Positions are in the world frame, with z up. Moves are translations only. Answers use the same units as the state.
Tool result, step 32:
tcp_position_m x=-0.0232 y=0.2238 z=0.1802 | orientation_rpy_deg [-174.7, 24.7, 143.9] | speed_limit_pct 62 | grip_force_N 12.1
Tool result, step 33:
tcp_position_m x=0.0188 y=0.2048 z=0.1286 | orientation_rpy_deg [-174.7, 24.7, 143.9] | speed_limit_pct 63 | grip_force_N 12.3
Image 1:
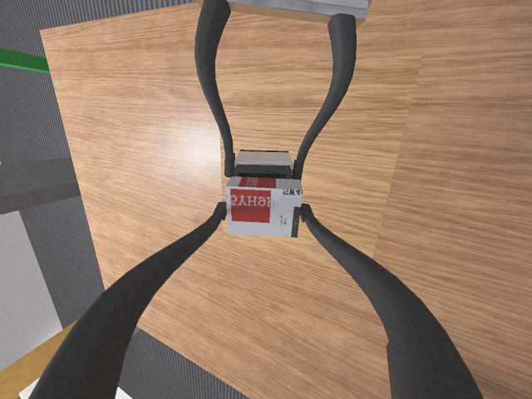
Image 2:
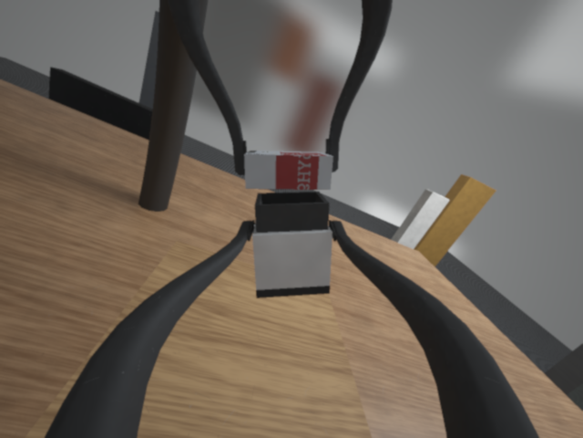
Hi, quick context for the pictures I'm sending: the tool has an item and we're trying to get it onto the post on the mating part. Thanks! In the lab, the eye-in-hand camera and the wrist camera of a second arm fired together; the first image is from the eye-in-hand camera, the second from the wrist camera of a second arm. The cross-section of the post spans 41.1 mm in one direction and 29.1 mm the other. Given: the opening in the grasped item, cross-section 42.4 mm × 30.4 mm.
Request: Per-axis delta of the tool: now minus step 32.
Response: x=0.0420 y=-0.0190 z=-0.0516

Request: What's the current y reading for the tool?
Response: 0.2048
